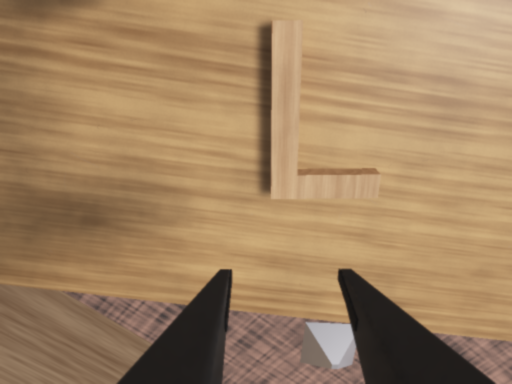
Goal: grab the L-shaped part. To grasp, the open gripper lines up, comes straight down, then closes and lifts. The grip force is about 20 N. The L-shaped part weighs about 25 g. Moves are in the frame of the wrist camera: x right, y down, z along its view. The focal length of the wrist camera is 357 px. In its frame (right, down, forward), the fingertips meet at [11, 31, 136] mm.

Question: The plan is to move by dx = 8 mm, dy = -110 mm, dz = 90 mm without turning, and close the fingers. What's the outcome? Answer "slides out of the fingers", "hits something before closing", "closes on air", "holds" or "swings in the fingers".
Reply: holds

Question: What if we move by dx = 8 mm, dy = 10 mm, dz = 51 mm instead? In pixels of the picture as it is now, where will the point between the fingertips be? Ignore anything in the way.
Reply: [292, 269]

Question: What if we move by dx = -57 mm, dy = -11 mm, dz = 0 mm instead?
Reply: [135, 245]

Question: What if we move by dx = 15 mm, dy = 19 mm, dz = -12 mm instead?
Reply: [332, 335]

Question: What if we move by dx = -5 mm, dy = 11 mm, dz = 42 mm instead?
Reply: [269, 276]

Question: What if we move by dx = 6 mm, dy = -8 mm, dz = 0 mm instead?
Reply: [300, 253]

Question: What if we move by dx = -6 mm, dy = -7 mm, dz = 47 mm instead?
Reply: [266, 238]

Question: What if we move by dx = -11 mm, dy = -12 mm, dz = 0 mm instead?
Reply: [255, 243]
